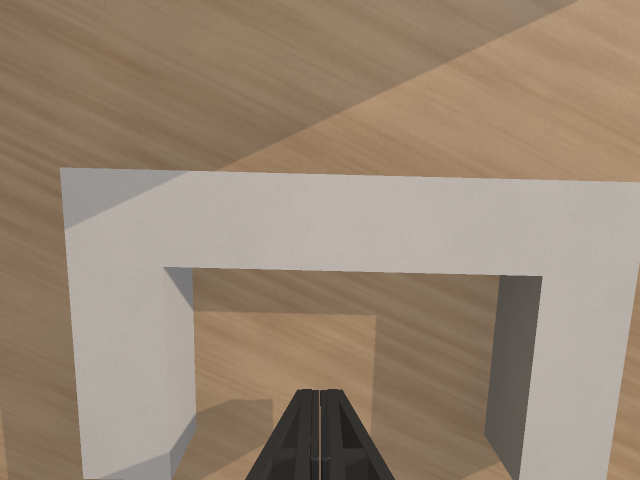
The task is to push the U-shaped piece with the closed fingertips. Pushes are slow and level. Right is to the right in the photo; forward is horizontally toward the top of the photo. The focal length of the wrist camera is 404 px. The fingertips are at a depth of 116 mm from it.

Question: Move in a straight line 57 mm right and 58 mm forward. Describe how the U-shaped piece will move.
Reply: It slides, and turns counterclockwise by about 10° (seen from above).

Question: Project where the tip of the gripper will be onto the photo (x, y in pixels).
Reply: [536, 210]
